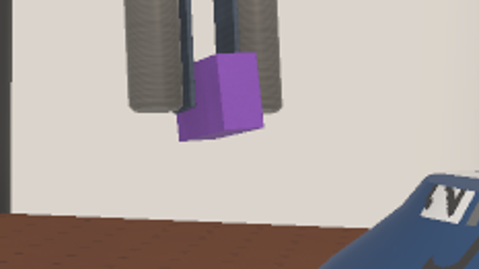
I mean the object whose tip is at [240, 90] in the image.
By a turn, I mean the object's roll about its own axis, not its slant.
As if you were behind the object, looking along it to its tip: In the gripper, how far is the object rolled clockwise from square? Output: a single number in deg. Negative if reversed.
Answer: 4.3
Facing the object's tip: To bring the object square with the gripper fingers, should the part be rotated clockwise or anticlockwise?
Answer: Clockwise
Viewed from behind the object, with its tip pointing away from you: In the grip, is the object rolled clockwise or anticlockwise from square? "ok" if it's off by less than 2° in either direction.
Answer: Clockwise
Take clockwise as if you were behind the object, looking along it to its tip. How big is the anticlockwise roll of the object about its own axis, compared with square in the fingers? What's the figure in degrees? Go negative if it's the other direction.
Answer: -4.3
